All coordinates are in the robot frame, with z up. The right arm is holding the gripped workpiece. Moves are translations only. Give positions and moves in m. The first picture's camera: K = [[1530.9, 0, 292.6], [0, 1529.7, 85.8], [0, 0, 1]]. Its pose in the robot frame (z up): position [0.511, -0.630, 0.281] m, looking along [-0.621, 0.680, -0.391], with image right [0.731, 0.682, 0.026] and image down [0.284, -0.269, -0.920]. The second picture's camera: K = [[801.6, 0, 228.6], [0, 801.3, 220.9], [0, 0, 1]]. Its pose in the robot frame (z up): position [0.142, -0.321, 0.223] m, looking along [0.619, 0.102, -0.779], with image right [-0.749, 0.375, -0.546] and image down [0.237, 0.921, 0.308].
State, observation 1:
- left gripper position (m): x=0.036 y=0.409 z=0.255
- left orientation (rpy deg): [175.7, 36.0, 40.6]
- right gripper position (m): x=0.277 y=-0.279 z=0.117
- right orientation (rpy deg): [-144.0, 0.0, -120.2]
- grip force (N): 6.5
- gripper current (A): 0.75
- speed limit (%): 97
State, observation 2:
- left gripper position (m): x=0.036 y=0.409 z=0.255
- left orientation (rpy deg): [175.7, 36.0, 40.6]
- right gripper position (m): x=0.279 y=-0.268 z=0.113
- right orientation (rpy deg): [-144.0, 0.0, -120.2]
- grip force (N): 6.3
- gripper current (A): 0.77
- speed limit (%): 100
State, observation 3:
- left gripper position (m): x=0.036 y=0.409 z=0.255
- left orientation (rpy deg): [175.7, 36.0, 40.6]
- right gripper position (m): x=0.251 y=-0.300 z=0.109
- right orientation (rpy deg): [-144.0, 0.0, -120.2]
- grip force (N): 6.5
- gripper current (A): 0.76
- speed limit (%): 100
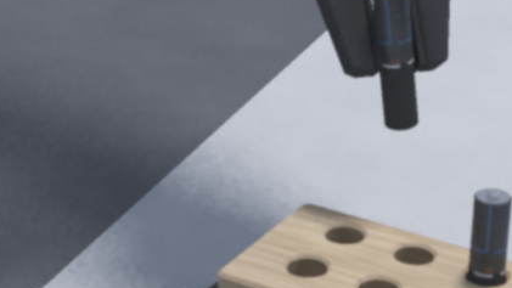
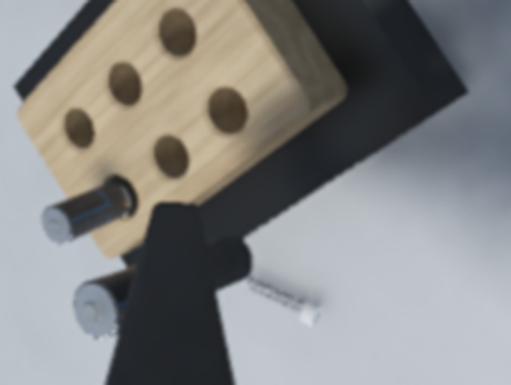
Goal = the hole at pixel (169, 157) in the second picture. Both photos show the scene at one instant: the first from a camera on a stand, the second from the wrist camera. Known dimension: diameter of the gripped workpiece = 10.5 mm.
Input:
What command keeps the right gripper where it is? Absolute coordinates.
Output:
x=0.251 y=-0.300 z=0.109
